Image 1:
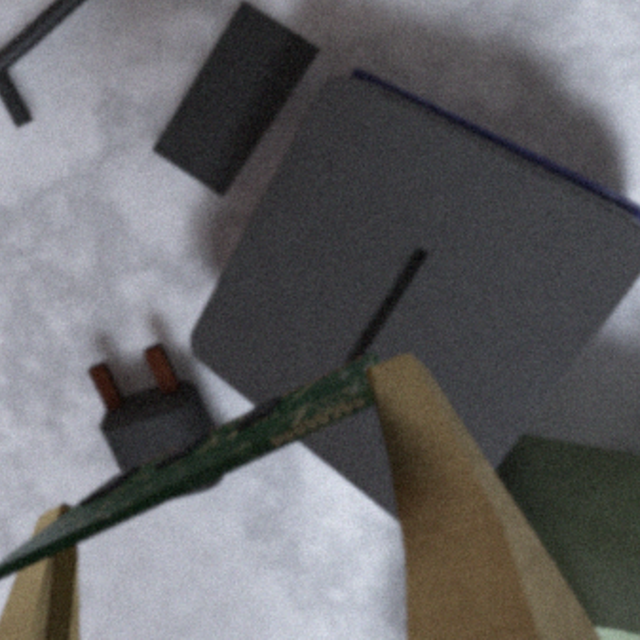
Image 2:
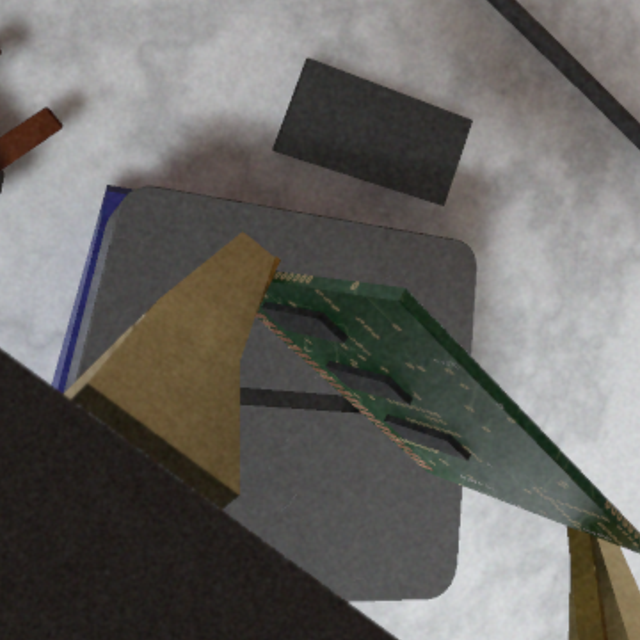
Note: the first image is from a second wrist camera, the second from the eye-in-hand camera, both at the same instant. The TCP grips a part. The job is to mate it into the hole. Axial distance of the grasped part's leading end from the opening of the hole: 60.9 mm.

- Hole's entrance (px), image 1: [363, 342]
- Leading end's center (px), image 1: [239, 420]
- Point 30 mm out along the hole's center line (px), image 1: [324, 376]
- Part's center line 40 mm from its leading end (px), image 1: [173, 485]
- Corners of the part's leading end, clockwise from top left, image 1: [115, 475], [370, 351], [375, 360], [119, 484]
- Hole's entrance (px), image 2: [243, 396]
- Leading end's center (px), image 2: [328, 376]
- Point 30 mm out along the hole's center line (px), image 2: [283, 401]
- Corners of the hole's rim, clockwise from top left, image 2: [108, 376], [364, 397], [362, 413], [104, 395]
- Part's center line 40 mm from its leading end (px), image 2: [511, 429]
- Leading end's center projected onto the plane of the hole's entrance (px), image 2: [235, 372]
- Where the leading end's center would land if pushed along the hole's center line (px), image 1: [342, 340]

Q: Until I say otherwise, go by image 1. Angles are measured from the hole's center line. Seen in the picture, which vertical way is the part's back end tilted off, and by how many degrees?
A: Up, 10°

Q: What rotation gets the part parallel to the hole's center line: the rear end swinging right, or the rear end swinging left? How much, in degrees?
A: Left, 13°

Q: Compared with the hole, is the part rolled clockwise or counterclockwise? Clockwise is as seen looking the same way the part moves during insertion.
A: Clockwise

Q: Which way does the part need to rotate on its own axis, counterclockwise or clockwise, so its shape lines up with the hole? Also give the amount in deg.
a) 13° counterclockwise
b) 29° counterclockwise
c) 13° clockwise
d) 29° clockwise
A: b

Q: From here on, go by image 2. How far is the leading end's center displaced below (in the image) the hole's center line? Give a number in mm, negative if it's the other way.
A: -4.9

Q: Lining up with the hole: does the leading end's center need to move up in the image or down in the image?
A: Down

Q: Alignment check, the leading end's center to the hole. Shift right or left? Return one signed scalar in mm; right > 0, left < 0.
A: 2.4

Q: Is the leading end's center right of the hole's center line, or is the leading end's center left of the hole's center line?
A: Left
